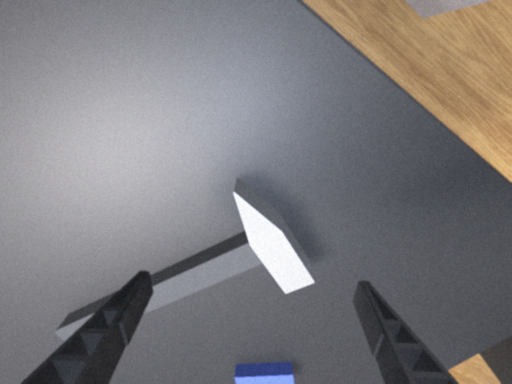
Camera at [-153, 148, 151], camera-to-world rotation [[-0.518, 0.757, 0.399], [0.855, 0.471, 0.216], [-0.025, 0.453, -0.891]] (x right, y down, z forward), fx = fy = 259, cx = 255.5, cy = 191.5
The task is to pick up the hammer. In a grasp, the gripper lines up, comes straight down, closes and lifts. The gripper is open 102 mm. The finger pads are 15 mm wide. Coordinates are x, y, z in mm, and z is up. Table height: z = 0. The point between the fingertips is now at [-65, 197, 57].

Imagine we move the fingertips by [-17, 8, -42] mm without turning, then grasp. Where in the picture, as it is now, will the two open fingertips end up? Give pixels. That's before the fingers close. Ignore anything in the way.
[199, 219] and [361, 226]

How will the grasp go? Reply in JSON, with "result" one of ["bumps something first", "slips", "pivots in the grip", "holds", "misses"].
{"result": "holds"}

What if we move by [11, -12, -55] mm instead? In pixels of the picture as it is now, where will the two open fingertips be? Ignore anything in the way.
[159, 224] and [306, 230]

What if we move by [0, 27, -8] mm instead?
[203, 289] and [388, 298]
